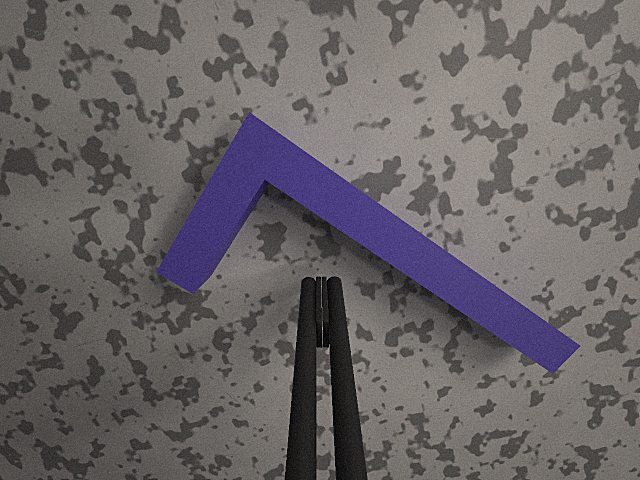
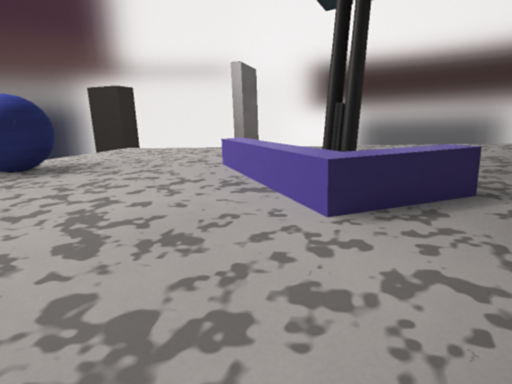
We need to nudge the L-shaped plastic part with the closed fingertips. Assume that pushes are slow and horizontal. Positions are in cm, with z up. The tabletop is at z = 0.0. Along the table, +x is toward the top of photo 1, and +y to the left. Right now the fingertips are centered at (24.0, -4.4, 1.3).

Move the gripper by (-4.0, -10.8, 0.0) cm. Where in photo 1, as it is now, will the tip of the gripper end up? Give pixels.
(574, 375)

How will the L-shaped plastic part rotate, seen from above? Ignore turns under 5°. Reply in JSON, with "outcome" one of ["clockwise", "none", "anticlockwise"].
{"outcome": "none"}
